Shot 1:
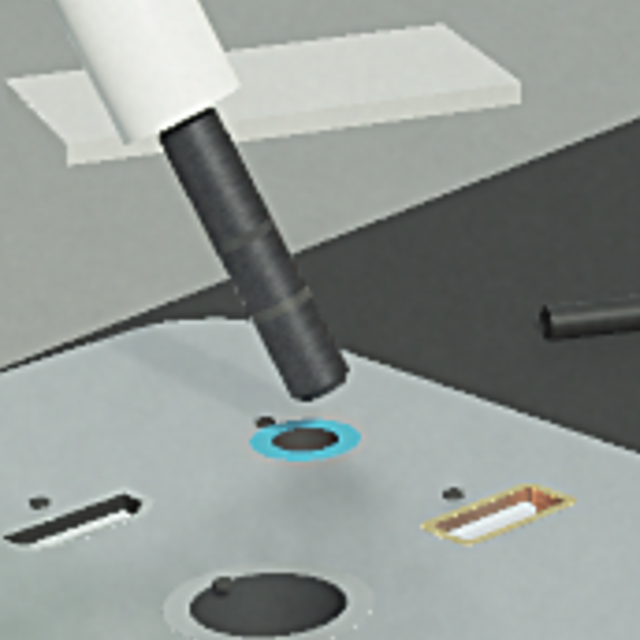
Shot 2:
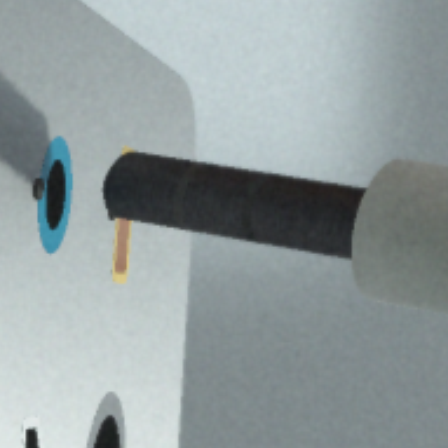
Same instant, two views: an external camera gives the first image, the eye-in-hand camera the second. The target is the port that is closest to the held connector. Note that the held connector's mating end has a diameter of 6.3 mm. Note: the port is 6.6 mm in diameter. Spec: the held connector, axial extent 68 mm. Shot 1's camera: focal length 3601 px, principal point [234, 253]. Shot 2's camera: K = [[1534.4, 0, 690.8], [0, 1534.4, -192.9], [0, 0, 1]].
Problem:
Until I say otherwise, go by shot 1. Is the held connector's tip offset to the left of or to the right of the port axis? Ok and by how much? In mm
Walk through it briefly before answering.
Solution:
Leading end at [325, 391], port at [305, 439]
Gap along the axis ≈ 5.2 mm
Pushed straight in, it lands at [327, 442]
Its miss has a component of 22.1 px to the right
Scale that way ≈ 10.33 px/mm
Offset = 22.1 / 10.33 = 2.1 mm
Answer: right, 2.1 mm
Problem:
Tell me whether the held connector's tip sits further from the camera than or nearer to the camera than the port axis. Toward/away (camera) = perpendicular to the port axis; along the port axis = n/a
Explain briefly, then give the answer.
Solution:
Shot 1: leading end at [325, 391], port at [305, 439]
Shot 2: leading end at [118, 183], port at [55, 194]
Let g be the gap along the axis, d the offset away from shot 1's camera, and s the offset to the right in shot 1
s ≈ 2.1 mm
In shot 1 it looks 4.5 mm out along the axis: 0.93 g + 0.37 d = 4.5
In shot 2 it looks -0.9 mm across the axis (down is positive): -0.71 d - 0.71 s = -0.9
Solving: g = 5.2 mm, d = -0.8 mm
Answer: nearer
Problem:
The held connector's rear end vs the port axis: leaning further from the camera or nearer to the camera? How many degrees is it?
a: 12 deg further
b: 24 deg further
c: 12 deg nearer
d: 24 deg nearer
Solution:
a
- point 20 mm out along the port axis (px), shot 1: [294, 244]
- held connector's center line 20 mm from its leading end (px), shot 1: [230, 207]
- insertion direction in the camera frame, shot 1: [0.06, 0.95, 0.32]
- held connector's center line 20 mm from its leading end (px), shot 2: [294, 213]
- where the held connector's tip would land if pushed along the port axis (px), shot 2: [62, 184]
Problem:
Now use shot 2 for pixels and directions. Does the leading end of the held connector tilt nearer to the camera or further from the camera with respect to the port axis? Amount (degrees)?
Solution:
further, 25 deg
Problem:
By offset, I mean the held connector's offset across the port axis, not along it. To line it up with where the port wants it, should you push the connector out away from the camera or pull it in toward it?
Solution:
Pull in
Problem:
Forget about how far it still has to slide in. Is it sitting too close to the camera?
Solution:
No
